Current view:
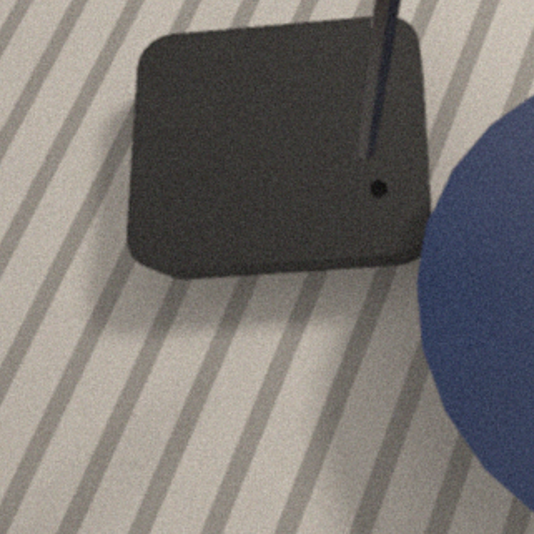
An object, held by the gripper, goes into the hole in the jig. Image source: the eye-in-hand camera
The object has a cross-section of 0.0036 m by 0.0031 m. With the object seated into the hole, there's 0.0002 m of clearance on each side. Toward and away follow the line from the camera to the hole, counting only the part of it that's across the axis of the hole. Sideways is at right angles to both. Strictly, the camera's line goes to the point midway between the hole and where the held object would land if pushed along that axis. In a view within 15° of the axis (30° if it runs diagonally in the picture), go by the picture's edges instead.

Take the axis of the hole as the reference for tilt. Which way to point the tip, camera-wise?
Away from the camera.
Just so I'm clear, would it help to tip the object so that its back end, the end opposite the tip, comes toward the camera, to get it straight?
Yes
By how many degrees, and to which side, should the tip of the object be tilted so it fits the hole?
16° to the right
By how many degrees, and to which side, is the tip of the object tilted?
16° to the left
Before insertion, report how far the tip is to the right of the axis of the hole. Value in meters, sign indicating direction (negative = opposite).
0.0006
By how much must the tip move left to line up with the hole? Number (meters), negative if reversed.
0.0006
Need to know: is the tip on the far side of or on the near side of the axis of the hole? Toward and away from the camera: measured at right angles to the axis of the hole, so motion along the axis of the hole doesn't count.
near side
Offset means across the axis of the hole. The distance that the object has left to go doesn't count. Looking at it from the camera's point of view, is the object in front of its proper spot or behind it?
front
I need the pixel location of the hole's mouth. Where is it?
(378,188)
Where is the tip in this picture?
(365,151)
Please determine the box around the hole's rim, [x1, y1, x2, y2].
[369, 179, 386, 197]
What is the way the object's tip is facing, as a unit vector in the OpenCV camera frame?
[-0.15, 0.43, 0.89]
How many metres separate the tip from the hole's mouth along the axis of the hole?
0.0288 m
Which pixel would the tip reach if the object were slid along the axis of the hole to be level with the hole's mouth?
(386,199)
